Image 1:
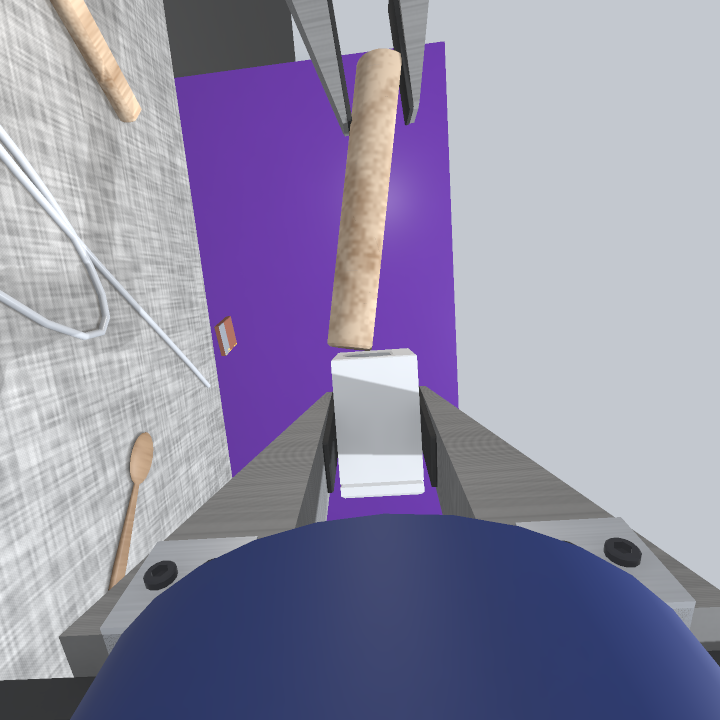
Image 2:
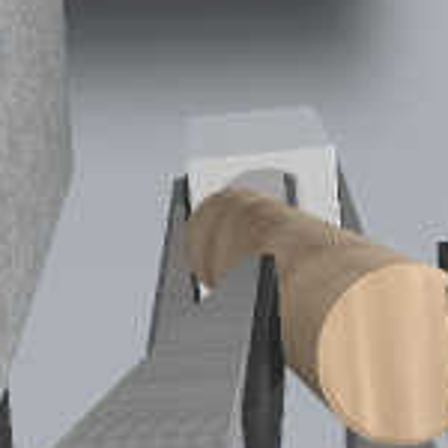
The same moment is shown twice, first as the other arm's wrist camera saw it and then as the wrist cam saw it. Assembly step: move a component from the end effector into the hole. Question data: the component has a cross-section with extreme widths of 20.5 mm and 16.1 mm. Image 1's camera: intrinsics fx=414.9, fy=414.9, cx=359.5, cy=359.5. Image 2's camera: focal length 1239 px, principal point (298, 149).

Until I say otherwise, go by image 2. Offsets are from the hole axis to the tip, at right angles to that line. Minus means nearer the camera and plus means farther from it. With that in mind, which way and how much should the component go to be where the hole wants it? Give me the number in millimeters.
-1.4 mm
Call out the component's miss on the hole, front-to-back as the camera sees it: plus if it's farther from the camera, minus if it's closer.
+1.4 mm
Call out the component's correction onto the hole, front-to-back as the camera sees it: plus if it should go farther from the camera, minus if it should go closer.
-1.4 mm
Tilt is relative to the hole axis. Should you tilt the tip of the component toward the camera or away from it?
toward
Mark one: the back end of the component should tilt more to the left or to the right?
left
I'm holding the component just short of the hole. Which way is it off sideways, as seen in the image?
Left.
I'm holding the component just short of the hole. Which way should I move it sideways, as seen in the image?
Right.
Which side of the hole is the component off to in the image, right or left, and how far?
Left, 6.4 mm
